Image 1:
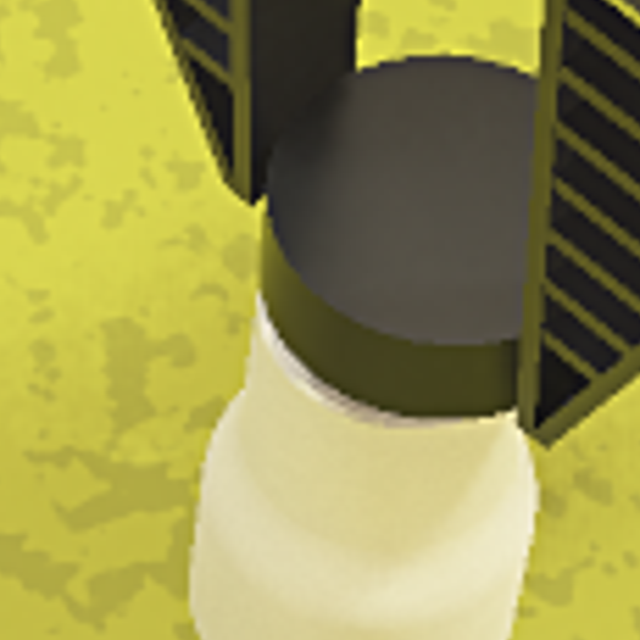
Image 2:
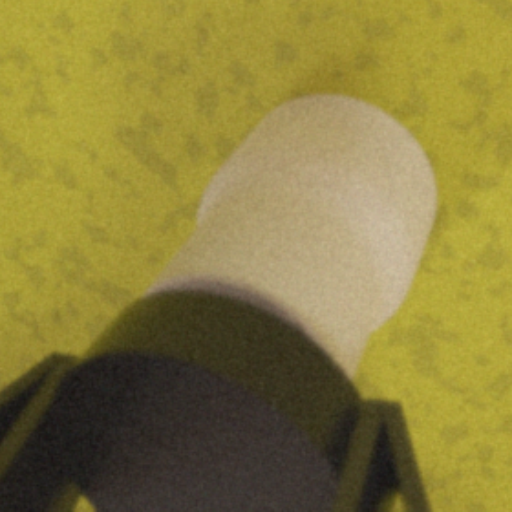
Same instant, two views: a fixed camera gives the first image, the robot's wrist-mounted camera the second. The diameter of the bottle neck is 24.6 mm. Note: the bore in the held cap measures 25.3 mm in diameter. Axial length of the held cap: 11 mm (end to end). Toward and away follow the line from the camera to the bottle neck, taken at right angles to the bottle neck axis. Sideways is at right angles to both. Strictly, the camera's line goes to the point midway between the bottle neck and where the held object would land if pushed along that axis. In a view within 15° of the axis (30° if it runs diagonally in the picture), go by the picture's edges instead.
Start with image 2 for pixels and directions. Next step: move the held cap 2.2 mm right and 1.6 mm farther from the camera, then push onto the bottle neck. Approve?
Not yet. That move goes the wrong way. Shift the held cap 2.2 mm left and 1.6 mm farther from the camera. Then push it straight on.
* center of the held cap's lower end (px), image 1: x=436, y=276
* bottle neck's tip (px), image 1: x=402, y=305
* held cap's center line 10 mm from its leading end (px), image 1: x=446, y=205
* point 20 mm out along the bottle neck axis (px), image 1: x=426, y=167
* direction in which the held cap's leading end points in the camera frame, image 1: [0.03, 0.56, 0.83]
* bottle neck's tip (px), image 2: x=230, y=372
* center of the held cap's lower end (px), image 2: x=232, y=411
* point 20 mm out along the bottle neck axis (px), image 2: x=161, y=492
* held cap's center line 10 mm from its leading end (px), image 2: x=196, y=473
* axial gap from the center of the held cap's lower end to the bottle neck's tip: 6.8 mm
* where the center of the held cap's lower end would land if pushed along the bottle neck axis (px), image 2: x=253, y=373
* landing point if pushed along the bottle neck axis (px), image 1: x=427, y=322
